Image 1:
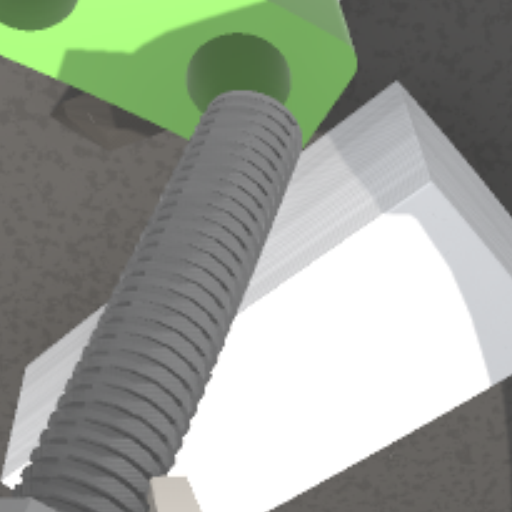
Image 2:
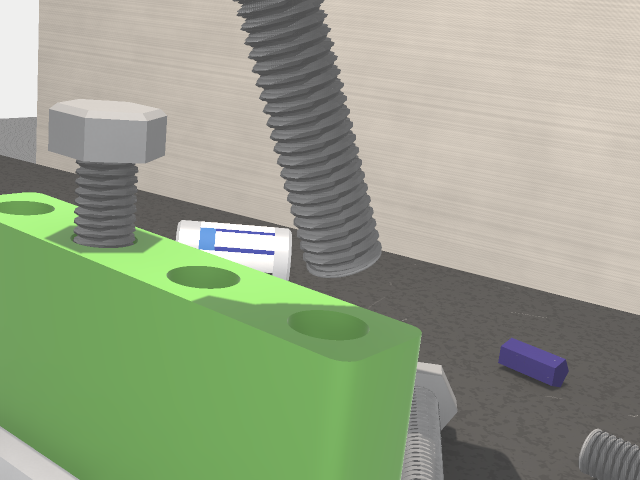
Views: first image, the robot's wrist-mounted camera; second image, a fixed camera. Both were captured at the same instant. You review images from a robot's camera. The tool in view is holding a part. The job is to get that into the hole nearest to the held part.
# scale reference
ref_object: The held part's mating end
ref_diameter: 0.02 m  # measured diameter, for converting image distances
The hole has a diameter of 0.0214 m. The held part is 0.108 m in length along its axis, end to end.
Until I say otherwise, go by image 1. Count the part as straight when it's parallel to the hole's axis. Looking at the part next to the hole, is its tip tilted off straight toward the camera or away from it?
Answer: Its tip is tilted off toward the camera.
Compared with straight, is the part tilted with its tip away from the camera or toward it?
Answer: It's tilted with its tip toward the camera.
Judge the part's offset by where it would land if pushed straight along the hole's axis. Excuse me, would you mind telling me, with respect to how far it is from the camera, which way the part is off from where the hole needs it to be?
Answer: Too far from the camera
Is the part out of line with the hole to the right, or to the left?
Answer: right
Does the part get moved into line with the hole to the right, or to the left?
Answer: left
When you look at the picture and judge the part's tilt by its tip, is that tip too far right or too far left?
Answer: The tip is too far right.
